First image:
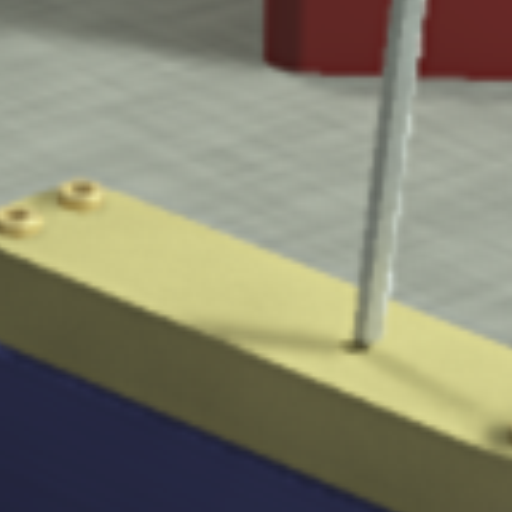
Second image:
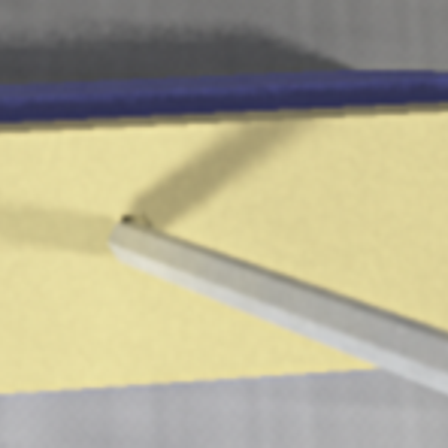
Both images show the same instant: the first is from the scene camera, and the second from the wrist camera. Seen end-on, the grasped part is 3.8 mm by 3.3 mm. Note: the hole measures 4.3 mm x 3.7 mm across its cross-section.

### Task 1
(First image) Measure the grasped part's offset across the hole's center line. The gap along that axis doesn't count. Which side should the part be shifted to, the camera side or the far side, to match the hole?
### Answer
The far side, 1.2 mm.
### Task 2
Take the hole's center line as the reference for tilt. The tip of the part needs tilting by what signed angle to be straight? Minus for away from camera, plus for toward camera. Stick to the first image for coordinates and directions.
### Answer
-2°
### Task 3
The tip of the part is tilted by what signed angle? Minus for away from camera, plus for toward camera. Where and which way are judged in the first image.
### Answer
+2°
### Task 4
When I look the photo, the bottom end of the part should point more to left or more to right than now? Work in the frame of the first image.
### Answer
right
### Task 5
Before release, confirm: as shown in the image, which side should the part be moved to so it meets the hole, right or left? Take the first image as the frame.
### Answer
Left
